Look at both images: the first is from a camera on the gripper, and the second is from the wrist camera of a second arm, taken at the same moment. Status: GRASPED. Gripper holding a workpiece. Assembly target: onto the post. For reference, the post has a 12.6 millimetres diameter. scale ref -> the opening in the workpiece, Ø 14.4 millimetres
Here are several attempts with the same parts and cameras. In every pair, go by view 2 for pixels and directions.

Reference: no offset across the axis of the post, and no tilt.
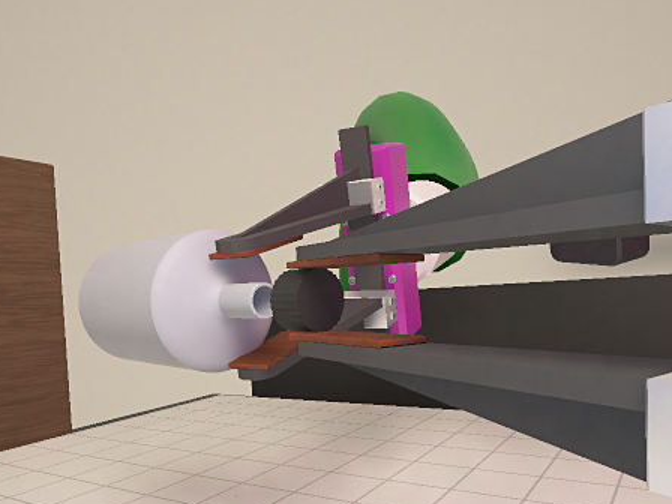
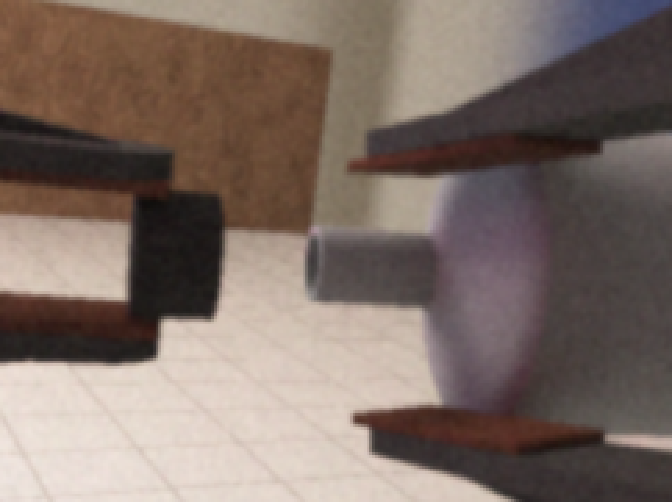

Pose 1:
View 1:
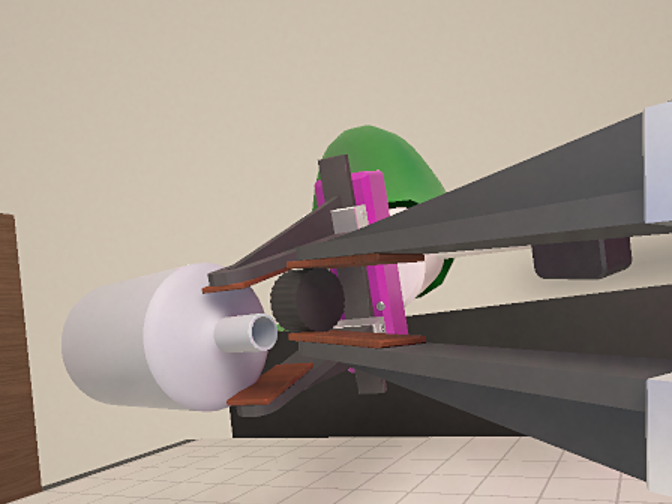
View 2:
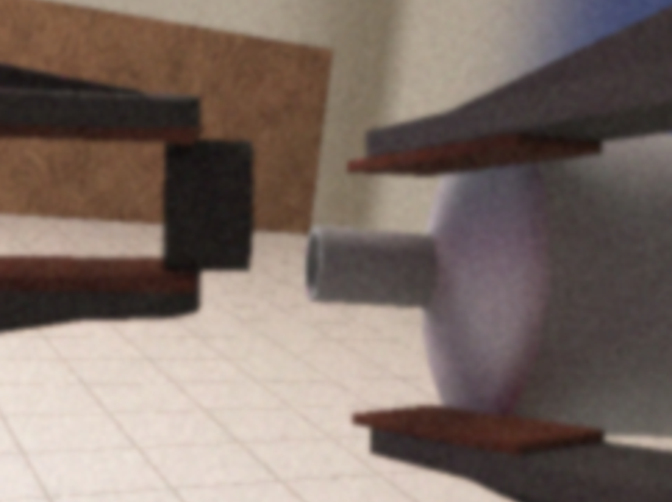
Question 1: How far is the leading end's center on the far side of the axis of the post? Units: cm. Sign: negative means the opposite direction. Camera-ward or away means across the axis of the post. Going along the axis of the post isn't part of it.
-0.58
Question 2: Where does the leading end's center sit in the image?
[250, 206]
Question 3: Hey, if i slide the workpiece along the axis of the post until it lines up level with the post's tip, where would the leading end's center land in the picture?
[323, 212]
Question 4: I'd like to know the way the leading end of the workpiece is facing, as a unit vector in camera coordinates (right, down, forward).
[0.98, 0.02, 0.22]

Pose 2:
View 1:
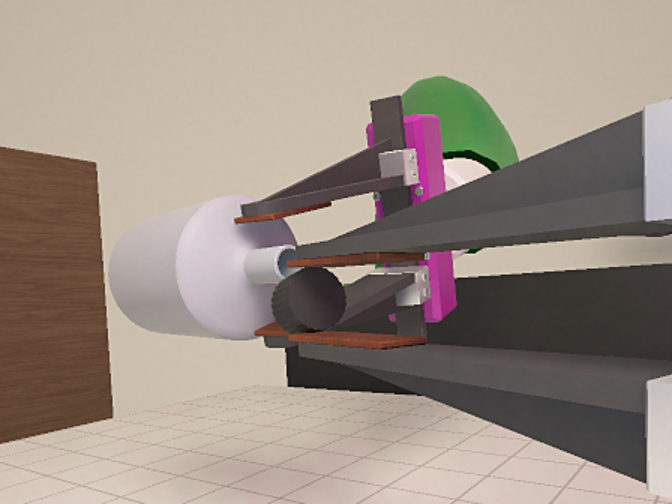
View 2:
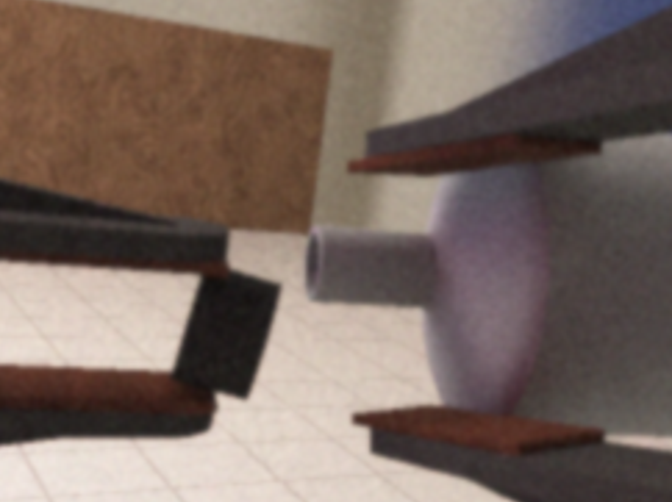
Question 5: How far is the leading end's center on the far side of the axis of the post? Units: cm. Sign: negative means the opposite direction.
0.45
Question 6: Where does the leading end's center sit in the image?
[264, 342]
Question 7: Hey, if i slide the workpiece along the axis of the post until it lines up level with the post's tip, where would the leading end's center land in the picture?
[301, 343]
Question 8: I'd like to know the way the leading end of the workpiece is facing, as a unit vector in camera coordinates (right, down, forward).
[0.94, 0.29, 0.18]

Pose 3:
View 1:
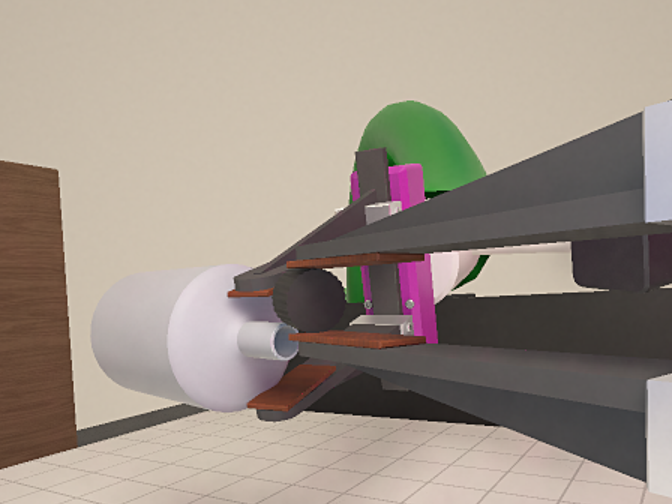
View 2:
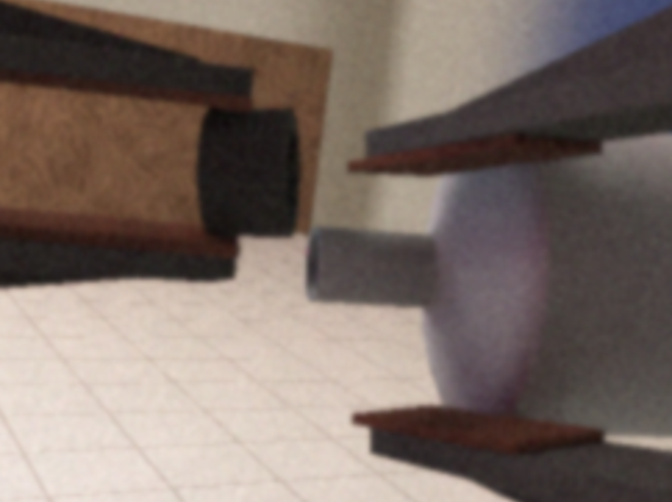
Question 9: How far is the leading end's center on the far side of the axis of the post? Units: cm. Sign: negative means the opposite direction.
-0.46
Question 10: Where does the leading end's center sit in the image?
[292, 174]
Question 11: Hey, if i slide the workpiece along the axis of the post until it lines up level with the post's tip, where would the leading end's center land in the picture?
[324, 177]
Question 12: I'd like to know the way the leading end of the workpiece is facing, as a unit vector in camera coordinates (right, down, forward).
[1.00, 0.03, -0.01]

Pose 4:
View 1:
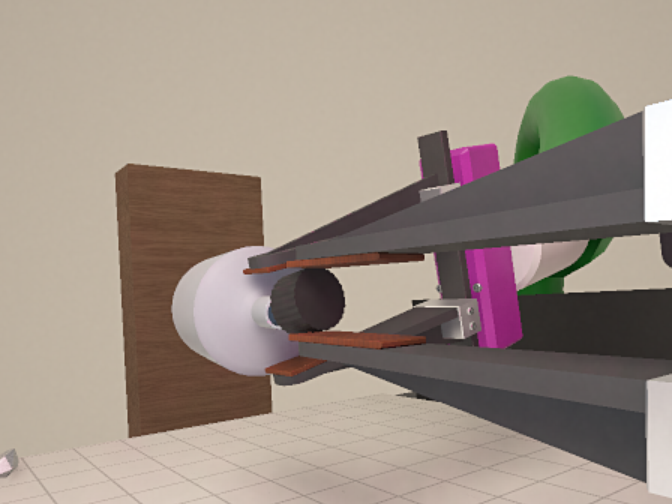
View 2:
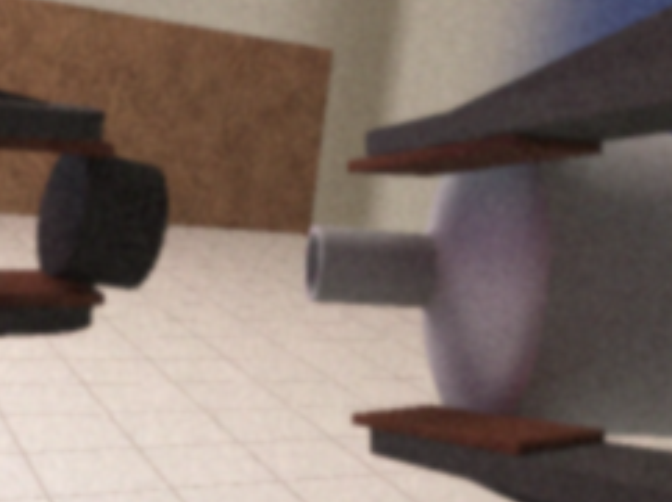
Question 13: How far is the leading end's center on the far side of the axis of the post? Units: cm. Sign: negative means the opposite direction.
0.30
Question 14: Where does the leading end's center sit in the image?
[140, 227]
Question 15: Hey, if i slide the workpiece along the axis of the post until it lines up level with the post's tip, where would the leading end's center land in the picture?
[309, 240]
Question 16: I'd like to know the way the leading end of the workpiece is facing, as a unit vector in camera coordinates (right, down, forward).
[0.78, 0.15, 0.61]
